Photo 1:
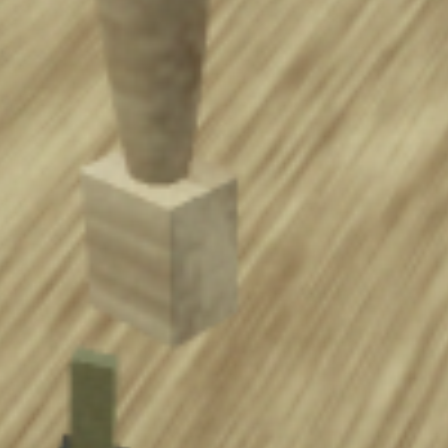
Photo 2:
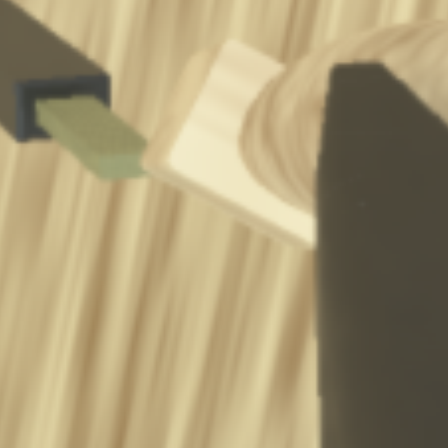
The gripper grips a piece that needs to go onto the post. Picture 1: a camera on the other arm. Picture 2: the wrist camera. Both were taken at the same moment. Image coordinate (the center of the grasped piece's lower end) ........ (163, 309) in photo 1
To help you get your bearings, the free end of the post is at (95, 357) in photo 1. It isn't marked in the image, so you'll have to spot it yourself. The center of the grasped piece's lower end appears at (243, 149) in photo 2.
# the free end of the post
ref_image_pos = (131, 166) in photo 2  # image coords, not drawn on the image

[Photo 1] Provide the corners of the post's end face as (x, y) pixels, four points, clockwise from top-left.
(75, 346), (119, 356), (115, 369), (70, 359)
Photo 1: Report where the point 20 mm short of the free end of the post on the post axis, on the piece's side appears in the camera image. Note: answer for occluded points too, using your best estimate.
(99, 245)
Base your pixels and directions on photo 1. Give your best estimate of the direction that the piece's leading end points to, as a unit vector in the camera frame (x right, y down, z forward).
[0.04, 0.77, 0.63]
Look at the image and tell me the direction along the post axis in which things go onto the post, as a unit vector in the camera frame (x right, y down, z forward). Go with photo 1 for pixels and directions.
[-0.05, 0.55, 0.84]
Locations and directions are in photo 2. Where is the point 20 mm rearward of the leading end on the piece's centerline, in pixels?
(288, 145)
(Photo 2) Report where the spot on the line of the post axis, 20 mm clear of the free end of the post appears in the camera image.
(206, 230)
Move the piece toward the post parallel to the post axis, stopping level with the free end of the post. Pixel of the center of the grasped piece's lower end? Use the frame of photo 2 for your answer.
(211, 126)
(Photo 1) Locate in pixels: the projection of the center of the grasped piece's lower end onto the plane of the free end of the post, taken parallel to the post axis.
(158, 353)
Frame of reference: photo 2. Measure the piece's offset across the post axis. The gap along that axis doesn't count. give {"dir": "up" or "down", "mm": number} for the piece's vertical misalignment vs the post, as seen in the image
{"dir": "up", "mm": 3.4}
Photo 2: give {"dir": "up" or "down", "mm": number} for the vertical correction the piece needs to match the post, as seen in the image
{"dir": "down", "mm": 3.4}
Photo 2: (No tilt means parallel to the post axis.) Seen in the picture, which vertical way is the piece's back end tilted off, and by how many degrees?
Up, 15°
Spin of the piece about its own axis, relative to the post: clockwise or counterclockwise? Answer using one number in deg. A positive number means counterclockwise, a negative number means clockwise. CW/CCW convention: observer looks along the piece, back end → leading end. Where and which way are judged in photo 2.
-32
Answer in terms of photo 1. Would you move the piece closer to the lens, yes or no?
Yes
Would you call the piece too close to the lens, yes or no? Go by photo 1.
No
